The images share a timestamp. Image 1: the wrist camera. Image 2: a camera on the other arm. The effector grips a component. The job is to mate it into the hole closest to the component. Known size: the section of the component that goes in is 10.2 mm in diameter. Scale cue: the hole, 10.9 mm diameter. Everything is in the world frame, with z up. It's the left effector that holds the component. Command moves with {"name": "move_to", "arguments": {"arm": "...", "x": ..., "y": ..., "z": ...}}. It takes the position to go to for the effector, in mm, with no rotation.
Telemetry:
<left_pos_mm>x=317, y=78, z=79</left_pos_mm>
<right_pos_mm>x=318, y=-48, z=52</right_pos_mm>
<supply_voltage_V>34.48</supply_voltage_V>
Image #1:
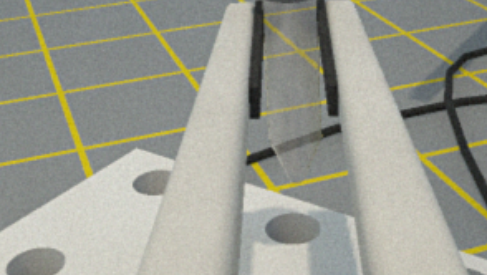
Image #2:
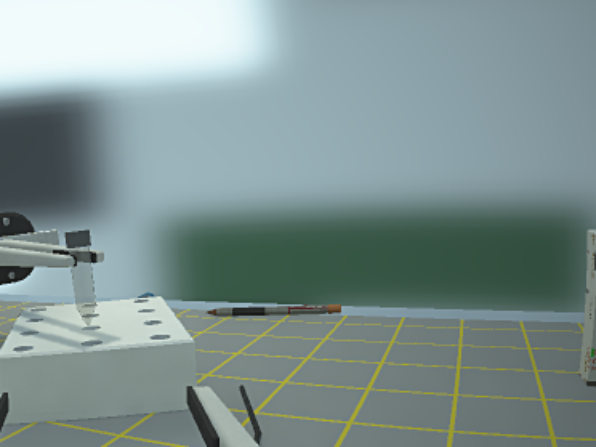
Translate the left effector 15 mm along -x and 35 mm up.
{"name": "move_to", "arguments": {"arm": "left", "x": 302, "y": 78, "z": 114}}

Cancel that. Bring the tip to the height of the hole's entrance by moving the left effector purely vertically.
{"name": "move_to", "arguments": {"arm": "left", "x": 317, "y": 78, "z": 69}}

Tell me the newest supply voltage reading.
34.48 V
